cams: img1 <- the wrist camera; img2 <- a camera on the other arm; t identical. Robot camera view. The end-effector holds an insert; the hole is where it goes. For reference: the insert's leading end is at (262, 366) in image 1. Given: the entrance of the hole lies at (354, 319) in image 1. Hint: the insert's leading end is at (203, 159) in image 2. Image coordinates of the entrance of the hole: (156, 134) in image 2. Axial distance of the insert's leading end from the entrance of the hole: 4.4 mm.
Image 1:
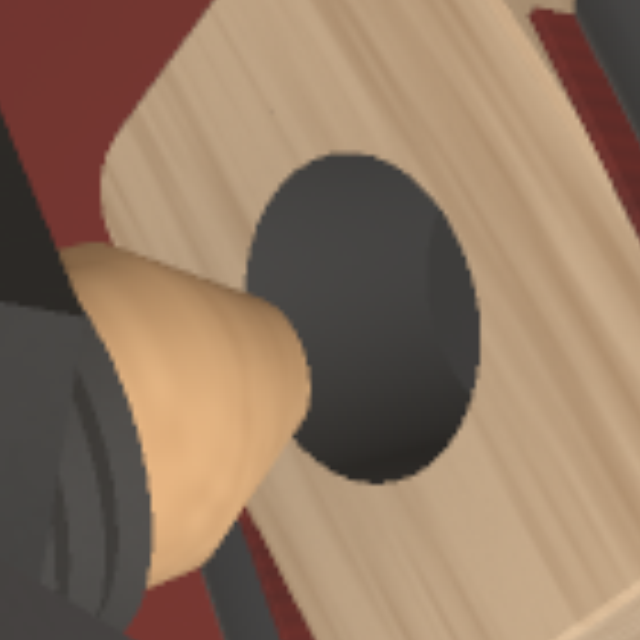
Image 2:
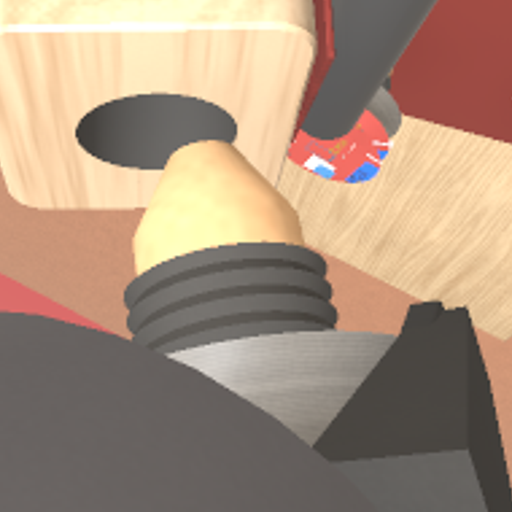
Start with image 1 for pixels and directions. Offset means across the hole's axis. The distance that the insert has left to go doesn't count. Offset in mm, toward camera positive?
-7.6 mm
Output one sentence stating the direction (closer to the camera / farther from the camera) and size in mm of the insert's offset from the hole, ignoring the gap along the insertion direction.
The insert is 7.6 mm farther from the camera.
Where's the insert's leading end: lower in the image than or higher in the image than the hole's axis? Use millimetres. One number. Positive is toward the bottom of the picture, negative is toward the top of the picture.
2.5
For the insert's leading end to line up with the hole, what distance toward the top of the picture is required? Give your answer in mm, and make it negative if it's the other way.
2.5
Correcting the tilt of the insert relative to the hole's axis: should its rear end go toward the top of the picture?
yes
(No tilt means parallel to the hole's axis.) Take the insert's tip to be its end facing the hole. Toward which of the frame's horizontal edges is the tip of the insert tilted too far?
Toward the top edge
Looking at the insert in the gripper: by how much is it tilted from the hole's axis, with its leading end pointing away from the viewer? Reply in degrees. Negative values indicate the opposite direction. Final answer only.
-4
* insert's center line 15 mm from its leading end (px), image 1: (119, 413)
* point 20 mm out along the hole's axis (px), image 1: (168, 352)
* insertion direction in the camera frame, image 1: [0.73, -0.18, 0.67]
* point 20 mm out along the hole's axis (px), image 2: (158, 241)
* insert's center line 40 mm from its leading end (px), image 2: (241, 381)
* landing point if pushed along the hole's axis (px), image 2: (202, 136)
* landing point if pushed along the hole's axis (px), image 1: (300, 359)
